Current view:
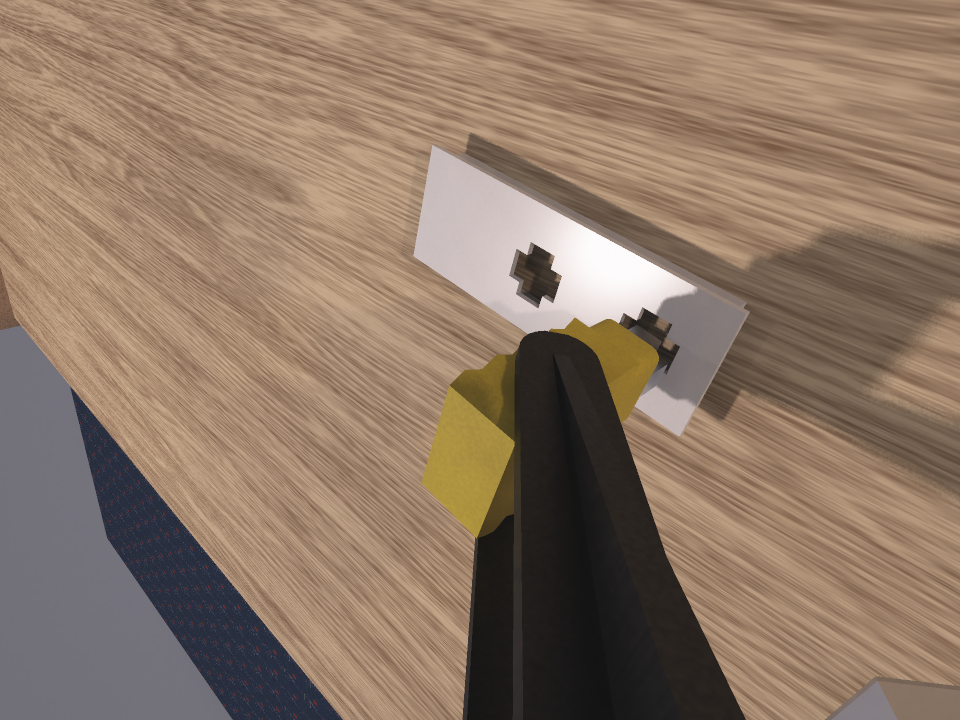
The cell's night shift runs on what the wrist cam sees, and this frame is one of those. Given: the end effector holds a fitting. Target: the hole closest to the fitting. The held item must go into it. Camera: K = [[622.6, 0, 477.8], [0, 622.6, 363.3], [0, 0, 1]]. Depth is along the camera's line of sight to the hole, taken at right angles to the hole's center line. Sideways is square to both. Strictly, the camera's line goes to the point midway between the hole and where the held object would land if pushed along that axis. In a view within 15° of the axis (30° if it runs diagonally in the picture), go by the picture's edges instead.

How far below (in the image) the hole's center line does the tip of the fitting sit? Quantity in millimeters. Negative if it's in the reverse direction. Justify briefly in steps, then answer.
Leading end at (638, 356), hole at (644, 343)
Gap along the axis ≈ 2.8 mm
Pushed straight in, it lands at (643, 352)
Its miss has a component of 7.7 px down in the image
Scale that way ≈ 4.06 px/mm
Offset = 7.7 / 4.06 = 1.9 mm
Answer: 1.9
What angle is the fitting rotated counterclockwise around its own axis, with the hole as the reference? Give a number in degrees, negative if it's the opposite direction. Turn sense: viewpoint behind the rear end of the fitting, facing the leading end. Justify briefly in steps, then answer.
Across its leading end, its midline runs from (615, 340) to (662, 373)
Matched to the hole, that would run from (614, 341) to (662, 371)
So it's rolled about 3° clockwise
Answer: -3
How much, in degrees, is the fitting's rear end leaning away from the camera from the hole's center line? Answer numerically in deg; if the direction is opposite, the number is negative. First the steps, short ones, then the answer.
If it were straight, the fitting would be seen about 35° from end-on
It's seen about 36° from end-on
Its rear end leans 36 - 35 = 1° away from the camera, so its leading end points toward the camera
Answer: 1
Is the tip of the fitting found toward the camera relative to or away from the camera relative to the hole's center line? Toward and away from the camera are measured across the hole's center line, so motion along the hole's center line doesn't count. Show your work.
Leading end at (638, 356), hole at (644, 343)
Gap along the axis ≈ 2.8 mm
Pushed straight in, it lands at (643, 352)
Its miss has a component of 5.6 px away from the camera
Scale that way ≈ 3.44 px/mm
Offset = 5.6 / 3.44 = 1.6 mm
Answer: Away
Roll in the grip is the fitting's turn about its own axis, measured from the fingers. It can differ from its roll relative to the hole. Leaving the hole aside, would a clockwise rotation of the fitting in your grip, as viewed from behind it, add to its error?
Yes
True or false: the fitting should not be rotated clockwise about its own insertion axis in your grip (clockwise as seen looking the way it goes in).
True
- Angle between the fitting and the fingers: 43°
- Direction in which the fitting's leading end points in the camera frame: [0.68, -0.32, 0.66]
